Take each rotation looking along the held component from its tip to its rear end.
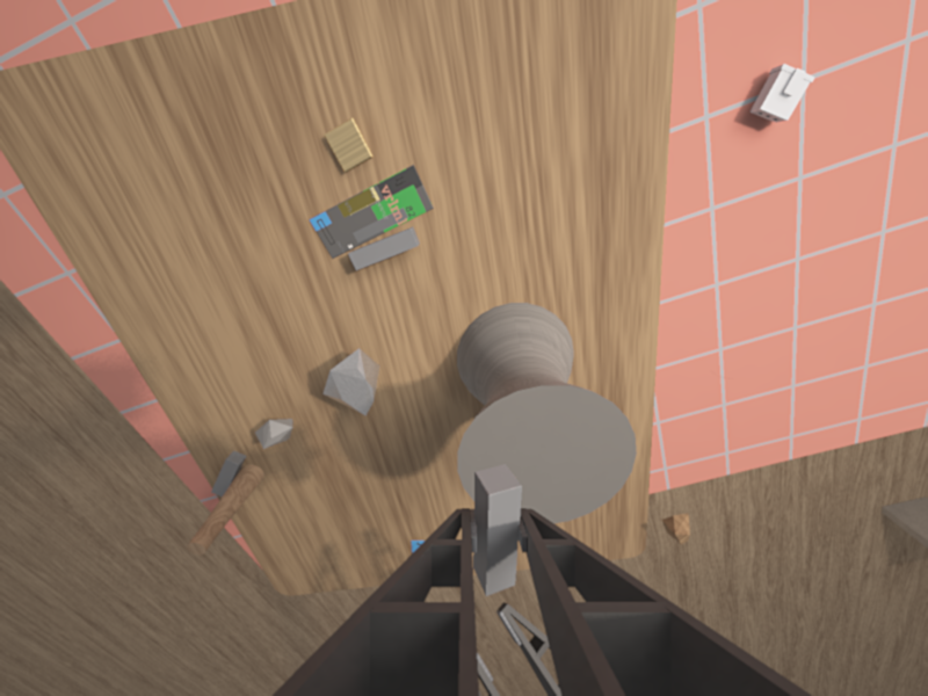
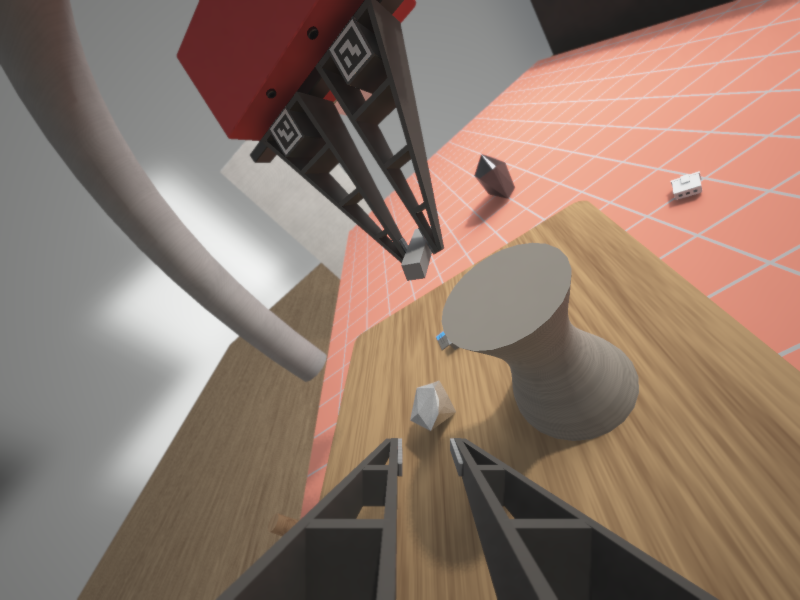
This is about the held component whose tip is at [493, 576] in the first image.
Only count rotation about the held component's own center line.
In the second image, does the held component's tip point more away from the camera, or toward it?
Toward
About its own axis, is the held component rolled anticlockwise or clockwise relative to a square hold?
Clockwise
